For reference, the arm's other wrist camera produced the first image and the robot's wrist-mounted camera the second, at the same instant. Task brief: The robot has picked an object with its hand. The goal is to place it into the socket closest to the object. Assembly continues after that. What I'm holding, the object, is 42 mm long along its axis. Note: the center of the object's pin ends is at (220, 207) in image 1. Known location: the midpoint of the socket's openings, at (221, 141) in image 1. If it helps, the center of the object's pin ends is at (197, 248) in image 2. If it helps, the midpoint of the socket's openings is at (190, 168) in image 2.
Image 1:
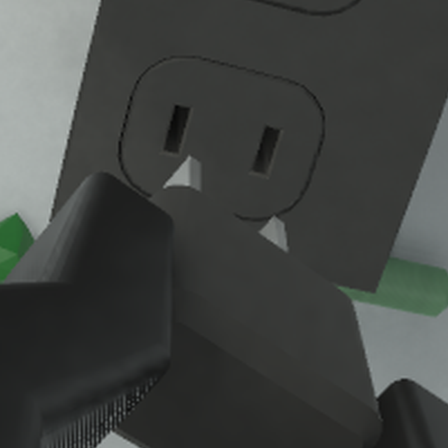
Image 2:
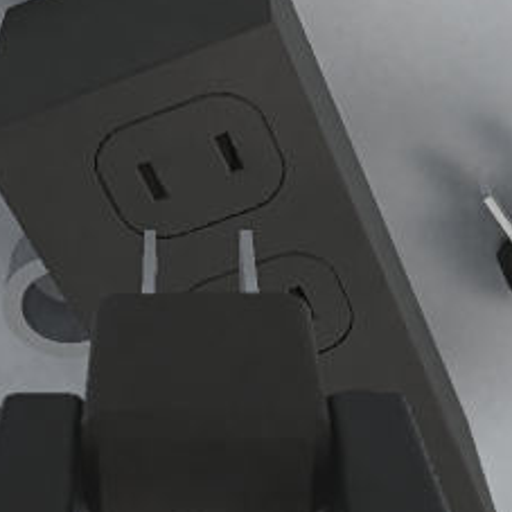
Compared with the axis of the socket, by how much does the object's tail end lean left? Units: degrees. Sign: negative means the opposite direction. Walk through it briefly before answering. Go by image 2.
Tip at (197, 248)
30 mm back along its center line: (203, 403)
If it were straight, that would be at (202, 407)
The difference has a component of 1.3 px right
At about 8.99 px/mm, that's 1.3 / 8.99 = 0.1 mm
Its tail end leans asin(0.1 / 30) = 0° that way
Answer: 0

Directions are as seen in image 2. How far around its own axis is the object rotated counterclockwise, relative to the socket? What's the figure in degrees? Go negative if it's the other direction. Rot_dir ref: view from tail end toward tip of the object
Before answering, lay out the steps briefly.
Across its tip, its midline runs from (145, 248) to (250, 247)
Matched to the socket, that would run from (149, 265) to (246, 230)
So it's rolled about 24° clockwise
Answer: -24

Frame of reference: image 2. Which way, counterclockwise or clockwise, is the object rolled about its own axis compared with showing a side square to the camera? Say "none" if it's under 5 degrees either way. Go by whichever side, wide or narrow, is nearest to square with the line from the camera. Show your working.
Across its tip, its midline runs from (145, 248) to (250, 247)
Square to the camera, that would run from (145, 249) to (250, 246)
So it's rolled about 2° clockwise
Answer: none

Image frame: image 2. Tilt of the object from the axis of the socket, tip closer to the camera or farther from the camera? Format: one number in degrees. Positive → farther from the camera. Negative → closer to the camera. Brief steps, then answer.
If it were straight, the object would be seen about 36° from end-on
It's seen about 35° from end-on
Its tail end leans 36 - 35 = 1° closer to the camera, so its tip points farther from the camera
Answer: 1

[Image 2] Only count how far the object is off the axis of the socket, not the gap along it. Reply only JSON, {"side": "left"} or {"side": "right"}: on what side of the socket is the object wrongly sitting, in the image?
{"side": "right"}

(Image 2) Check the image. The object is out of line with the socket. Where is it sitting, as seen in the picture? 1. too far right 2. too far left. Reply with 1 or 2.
1

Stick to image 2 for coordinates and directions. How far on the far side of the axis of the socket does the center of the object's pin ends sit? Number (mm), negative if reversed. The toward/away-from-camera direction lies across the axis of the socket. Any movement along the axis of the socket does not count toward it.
-0.3
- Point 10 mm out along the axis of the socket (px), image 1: (224, 171)
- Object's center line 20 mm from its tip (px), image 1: (224, 295)
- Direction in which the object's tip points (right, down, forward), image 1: [-0.02, -0.39, 0.92]
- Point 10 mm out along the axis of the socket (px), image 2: (190, 205)
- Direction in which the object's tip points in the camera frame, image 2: [-0.01, -0.45, 0.89]
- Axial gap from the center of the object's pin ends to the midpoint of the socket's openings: 20.9 mm
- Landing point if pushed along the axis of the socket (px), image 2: (195, 166)
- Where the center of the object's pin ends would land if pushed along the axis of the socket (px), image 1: (215, 139)
